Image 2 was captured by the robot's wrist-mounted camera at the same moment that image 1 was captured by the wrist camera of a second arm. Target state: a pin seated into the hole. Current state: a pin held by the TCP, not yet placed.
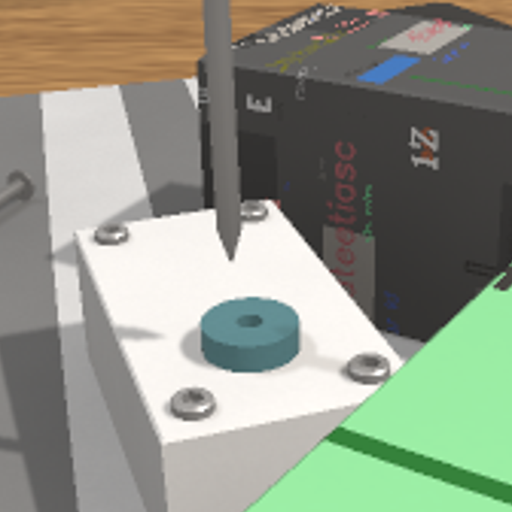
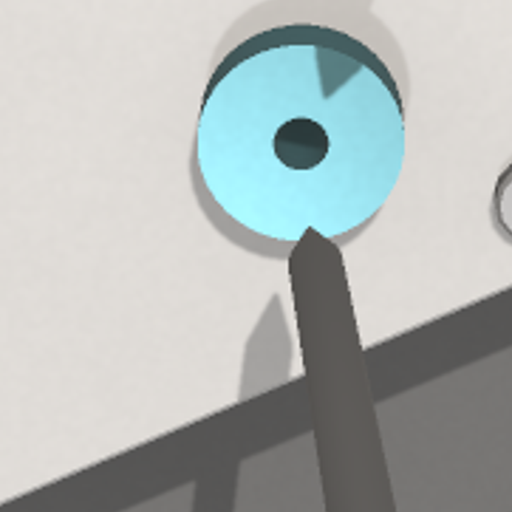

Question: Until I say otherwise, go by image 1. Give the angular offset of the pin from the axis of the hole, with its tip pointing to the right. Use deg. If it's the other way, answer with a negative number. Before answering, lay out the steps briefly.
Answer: Tip at (231, 261)
30 mm back along its center line: (218, 44)
If it were straight, that would be at (221, 37)
The difference has a component of 3.3 px to the left
At about 8.45 px/mm, that's 3.3 / 8.45 = 0.4 mm
Its tail end leans asin(0.4 / 30) = 1° that way, so its tip points to the right
Answer: 1
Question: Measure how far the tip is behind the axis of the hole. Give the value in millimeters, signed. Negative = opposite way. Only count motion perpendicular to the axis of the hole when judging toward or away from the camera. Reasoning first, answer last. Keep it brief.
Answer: Image 1: tip at (231, 261), hole at (249, 321)
Image 2: tip at (309, 230), hole at (301, 144)
Let g be the gap along the axis, d the offset away from image 1's camera, and s the offset to the right in image 1
s ≈ -2.0 mm
In image 1 it looks 7.8 mm out along the axis: 0.87 g + 0.5 d = 7.8
In image 2 it looks 0.7 mm across the axis (right is positive): -0.98 d - 0.19 s = 0.7
Solving: g = 9.2 mm, d = -0.3 mm
Answer: -0.3
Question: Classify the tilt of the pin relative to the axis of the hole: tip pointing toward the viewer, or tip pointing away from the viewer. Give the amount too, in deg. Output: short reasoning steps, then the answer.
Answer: If it were straight, the pin would be seen about 63° from end-on
It's seen about 59° from end-on
Its tail end leans 63 - 59 = 4° toward the viewer, so its tip points away from the viewer
Answer: 4 deg away
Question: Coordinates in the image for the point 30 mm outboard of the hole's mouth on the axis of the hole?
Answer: (241, 108)
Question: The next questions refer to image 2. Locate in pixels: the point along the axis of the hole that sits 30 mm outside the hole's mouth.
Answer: (295, 356)
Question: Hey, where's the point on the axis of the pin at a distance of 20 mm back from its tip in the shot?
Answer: (337, 384)
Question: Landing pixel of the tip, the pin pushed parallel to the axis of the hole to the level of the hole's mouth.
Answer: (310, 173)
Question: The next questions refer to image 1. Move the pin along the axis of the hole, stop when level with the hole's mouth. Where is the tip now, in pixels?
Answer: (234, 322)
